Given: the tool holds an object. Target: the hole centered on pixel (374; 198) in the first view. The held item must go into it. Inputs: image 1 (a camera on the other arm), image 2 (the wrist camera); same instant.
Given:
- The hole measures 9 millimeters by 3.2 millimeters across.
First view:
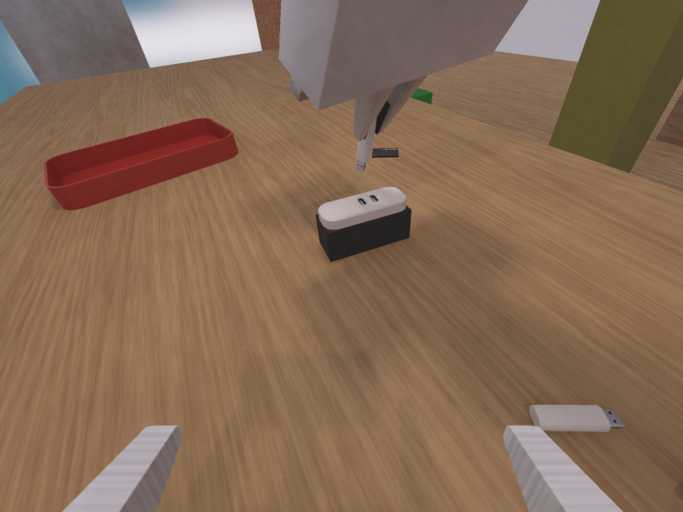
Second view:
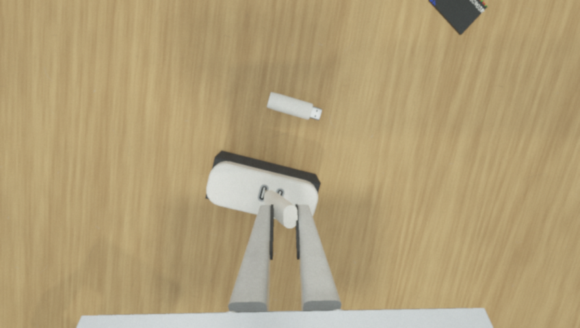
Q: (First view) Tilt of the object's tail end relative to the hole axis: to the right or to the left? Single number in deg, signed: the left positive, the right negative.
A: -13

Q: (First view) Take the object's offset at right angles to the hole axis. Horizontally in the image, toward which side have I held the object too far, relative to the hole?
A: The left.

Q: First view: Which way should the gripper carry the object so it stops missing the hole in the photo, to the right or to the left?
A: It should carry it to the right.

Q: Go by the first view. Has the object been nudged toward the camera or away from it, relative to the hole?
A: Away from it

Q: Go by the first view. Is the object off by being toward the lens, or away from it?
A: Away from the lens, 1 mm.

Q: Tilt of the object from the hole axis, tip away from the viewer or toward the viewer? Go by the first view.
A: toward

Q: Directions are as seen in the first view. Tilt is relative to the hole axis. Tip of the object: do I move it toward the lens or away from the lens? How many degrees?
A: Away from the lens, 13°

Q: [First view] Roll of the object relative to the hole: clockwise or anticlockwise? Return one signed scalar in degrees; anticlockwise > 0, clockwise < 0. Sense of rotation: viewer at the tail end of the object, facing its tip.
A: 15
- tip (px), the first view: (360, 170)
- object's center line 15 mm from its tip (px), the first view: (364, 148)
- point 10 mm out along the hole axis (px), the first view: (373, 186)
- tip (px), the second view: (266, 197)
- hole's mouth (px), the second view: (278, 196)
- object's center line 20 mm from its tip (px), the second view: (278, 206)
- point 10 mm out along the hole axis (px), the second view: (279, 201)
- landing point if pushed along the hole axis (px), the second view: (267, 186)
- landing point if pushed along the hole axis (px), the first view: (361, 198)

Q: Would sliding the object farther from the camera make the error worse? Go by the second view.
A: No

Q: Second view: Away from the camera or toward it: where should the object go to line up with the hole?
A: Away from it

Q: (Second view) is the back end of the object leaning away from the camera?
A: no
